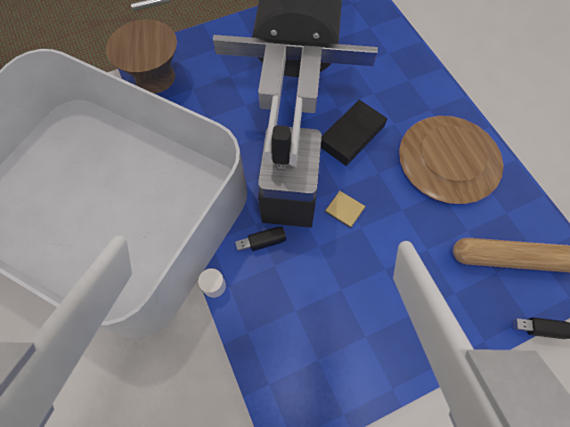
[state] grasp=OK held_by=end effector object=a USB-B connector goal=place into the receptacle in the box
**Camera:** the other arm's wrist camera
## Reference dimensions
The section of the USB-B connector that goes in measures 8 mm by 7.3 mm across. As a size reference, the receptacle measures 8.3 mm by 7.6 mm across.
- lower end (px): (281,165)
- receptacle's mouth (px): (281,165)
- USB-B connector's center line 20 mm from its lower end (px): (281,151)
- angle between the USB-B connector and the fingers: 90.0°
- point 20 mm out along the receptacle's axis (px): (281,151)
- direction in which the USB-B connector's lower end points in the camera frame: [0.00, 0.40, 0.92]
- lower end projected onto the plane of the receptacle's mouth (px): (281,165)
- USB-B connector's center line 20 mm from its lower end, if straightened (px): (281,151)
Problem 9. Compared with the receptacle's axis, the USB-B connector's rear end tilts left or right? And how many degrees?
right, 0.1°
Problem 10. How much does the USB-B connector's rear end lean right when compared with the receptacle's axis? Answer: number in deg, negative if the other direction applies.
+0.1
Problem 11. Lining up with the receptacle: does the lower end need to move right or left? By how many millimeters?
0 mm
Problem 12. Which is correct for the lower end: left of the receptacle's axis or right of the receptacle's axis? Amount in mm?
0 mm
